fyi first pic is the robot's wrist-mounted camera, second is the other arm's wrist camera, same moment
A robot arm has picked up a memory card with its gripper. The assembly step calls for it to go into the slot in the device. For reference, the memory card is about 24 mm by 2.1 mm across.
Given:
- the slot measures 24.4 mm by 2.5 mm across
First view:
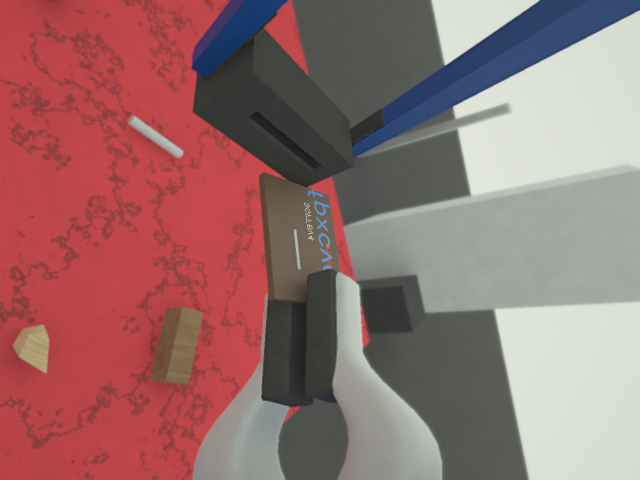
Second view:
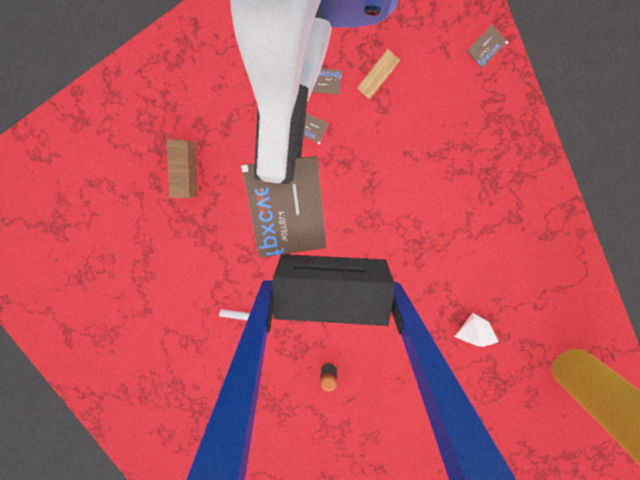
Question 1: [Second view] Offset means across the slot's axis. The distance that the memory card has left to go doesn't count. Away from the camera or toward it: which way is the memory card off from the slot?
away

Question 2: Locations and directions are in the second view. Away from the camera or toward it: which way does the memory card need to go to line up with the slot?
toward

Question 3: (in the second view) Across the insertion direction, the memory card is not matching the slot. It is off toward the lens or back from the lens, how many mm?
Back from the lens, 8.0 mm.

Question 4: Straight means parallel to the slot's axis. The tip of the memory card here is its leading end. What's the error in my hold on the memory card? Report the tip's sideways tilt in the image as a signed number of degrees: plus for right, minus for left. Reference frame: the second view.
8°

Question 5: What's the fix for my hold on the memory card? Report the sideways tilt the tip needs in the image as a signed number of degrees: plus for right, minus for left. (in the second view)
-8°

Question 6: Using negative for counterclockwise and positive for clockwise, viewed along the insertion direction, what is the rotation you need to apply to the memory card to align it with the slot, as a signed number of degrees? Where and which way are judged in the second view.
+10°

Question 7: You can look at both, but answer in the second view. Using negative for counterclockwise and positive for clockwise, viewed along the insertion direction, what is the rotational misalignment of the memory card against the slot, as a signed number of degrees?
-10°

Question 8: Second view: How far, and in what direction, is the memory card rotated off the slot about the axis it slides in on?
10 degrees counterclockwise

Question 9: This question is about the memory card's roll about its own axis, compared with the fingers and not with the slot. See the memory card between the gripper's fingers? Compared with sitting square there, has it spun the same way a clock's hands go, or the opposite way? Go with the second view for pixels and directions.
It has spun the opposite way to a clock's hands, by 14°.

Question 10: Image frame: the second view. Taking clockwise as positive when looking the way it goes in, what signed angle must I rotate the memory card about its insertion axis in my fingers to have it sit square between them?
14°

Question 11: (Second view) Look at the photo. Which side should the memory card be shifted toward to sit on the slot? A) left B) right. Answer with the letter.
B

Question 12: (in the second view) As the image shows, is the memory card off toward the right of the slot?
No
